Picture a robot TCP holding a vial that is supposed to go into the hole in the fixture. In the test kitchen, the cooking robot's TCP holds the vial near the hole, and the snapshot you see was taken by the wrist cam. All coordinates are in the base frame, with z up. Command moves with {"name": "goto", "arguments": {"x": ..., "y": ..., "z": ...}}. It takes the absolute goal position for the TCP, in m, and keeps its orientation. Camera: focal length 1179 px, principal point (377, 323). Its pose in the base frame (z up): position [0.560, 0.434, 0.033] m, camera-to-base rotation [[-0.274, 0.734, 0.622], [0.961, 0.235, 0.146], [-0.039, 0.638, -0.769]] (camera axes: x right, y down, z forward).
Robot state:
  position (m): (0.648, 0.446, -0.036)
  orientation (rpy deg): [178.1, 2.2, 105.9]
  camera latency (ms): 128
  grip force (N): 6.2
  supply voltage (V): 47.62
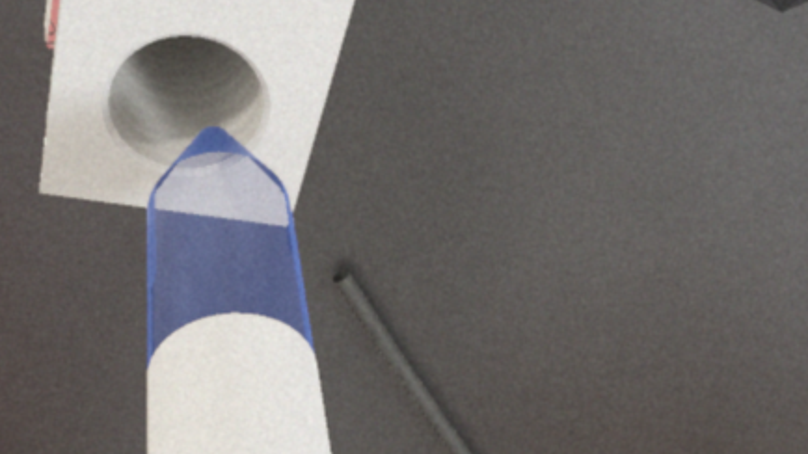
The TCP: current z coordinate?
-0.036 m
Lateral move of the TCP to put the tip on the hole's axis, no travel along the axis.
{"name": "goto", "arguments": {"x": 0.644, "y": 0.442, "z": -0.035}}
